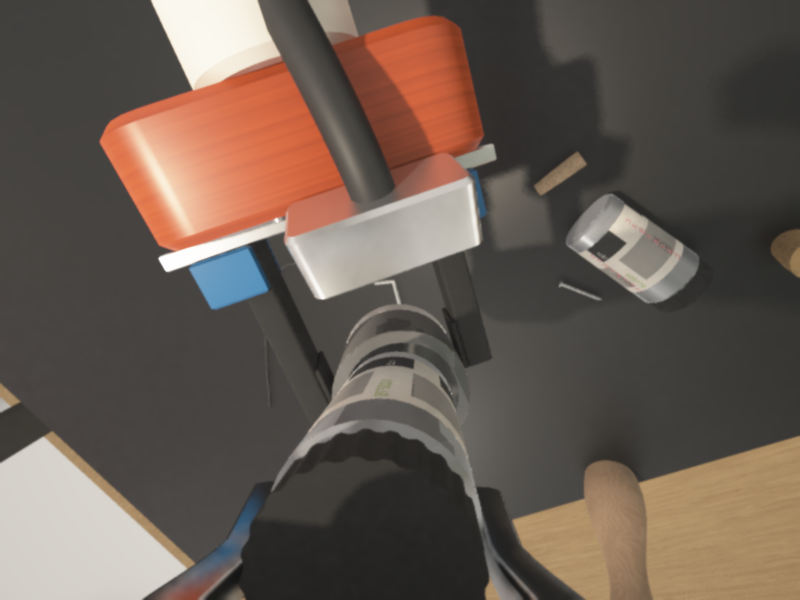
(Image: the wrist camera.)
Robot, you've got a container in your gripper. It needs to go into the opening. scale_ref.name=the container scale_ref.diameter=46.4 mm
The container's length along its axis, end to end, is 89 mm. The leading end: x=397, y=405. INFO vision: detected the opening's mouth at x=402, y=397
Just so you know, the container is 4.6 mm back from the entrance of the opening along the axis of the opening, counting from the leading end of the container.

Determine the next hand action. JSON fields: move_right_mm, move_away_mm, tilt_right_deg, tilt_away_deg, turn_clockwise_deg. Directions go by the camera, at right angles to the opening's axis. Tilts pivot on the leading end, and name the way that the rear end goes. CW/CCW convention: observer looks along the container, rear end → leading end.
{"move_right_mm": 2.2, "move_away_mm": -1.1, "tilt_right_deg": 5, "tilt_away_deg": 9, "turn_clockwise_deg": 0}
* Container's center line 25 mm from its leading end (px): x=392, y=430
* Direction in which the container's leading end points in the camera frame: [0.04, -0.04, 1.00]
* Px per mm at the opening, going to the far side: 2.1
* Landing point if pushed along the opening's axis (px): x=397, y=400
